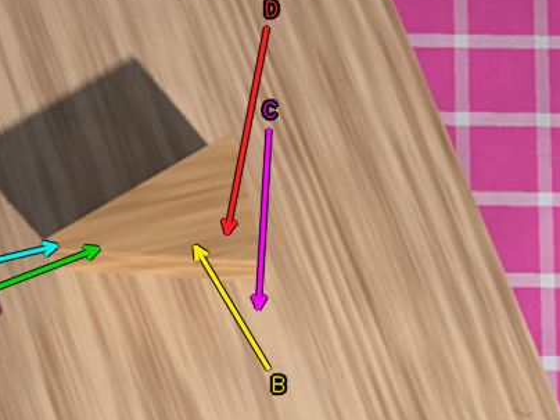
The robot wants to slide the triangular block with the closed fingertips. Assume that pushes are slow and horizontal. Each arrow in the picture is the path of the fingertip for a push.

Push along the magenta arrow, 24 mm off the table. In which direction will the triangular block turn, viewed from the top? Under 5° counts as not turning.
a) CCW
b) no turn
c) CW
c
